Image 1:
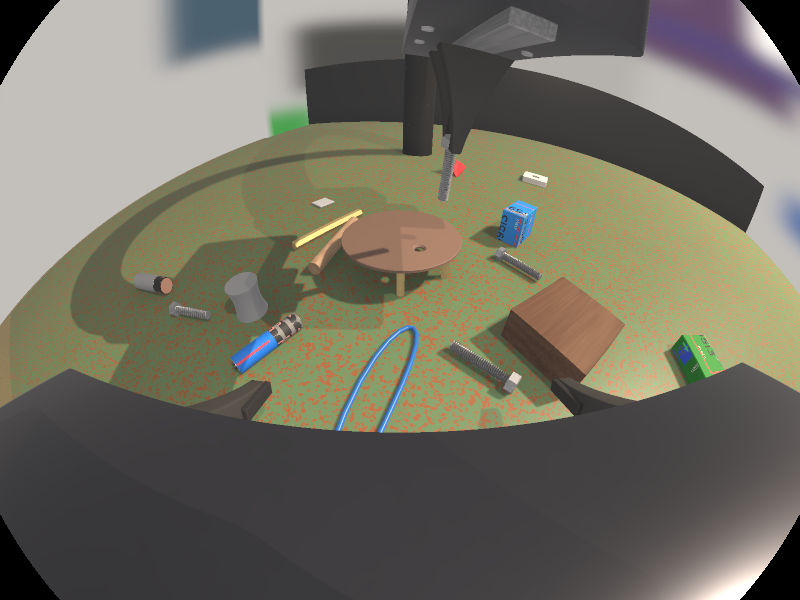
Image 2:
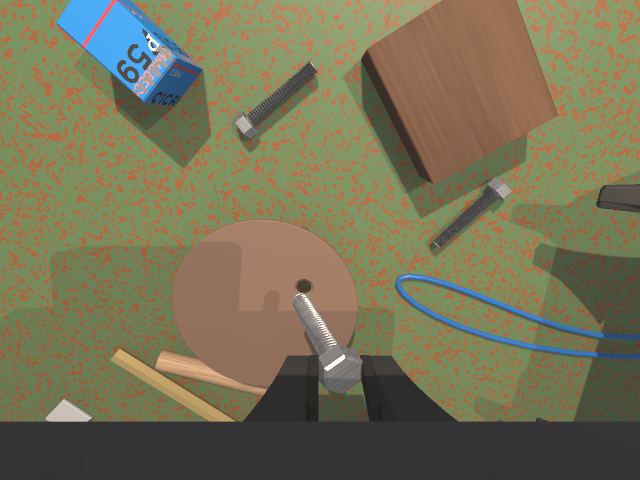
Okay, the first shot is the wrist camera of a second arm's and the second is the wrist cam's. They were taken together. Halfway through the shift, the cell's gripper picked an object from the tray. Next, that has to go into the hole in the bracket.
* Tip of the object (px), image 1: [442, 198]
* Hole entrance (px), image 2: [303, 288]
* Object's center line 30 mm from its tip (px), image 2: [330, 353]
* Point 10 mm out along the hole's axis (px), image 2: [302, 299]
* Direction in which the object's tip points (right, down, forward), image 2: [-0.30, -0.29, 0.91]
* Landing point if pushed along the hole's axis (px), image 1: [438, 248]
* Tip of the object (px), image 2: [300, 300]
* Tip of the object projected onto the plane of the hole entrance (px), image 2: [304, 262]

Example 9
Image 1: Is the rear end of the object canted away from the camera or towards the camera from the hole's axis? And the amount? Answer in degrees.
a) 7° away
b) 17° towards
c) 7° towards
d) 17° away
b

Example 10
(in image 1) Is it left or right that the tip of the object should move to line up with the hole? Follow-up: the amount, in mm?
Left, 12 mm

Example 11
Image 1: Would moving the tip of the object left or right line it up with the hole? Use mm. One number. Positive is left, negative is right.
12
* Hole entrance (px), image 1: [419, 247]

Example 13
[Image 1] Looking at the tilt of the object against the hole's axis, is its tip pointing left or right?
Left

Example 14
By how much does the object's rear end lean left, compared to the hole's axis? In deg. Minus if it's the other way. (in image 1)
-3
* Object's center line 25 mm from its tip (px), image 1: [449, 161]

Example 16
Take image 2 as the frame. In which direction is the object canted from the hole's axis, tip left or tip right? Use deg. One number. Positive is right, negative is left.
-17

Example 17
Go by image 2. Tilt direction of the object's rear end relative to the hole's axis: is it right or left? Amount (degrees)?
Right, 17°
